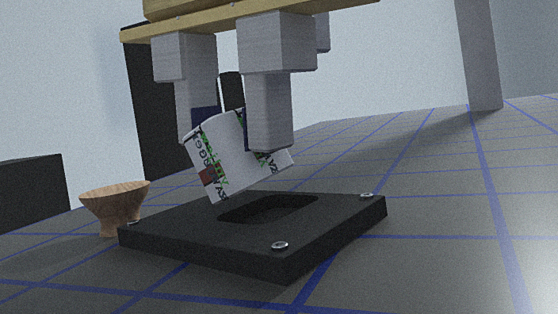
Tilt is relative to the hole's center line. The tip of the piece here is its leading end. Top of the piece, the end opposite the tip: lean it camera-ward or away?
Camera-ward
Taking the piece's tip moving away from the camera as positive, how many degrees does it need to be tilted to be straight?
10°
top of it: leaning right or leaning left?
left
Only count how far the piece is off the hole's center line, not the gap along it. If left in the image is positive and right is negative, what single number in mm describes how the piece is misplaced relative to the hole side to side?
+4.3 mm
